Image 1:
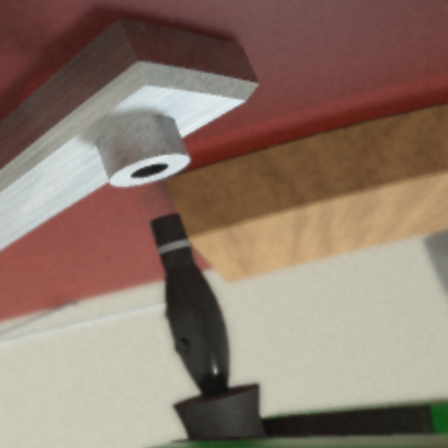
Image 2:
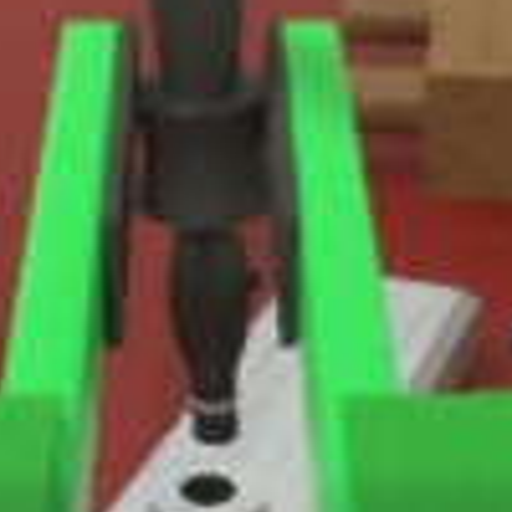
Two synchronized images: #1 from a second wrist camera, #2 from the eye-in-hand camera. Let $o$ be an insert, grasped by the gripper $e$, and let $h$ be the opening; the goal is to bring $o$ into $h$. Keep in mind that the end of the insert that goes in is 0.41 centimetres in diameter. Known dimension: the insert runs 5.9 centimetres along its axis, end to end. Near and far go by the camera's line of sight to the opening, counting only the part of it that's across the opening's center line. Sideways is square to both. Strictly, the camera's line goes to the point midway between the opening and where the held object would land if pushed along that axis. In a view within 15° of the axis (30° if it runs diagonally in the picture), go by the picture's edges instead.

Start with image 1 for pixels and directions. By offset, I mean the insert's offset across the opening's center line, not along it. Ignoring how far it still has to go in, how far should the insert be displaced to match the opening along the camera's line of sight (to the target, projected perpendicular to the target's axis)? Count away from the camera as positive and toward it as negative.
+1 mm
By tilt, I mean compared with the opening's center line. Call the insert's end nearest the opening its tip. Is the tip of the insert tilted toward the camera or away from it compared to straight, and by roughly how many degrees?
Toward the camera, 3°
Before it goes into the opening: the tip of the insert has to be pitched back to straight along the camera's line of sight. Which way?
Away from the lens
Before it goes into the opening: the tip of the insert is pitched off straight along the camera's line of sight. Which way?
Toward the lens
